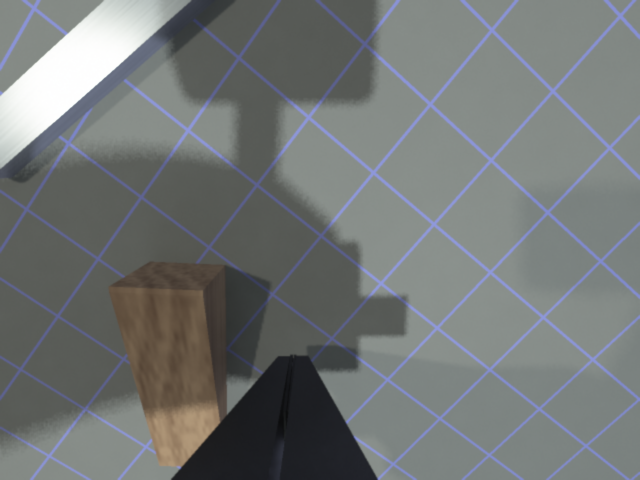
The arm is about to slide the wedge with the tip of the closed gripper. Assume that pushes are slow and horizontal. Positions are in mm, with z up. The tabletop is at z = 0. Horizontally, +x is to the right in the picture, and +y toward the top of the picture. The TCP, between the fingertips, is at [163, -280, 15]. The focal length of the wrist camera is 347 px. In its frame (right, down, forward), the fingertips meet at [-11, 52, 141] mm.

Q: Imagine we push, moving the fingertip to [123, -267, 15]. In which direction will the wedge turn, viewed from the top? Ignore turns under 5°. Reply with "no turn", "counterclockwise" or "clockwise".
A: counterclockwise

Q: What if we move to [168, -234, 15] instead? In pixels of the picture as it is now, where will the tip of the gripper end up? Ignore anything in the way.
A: [304, 256]
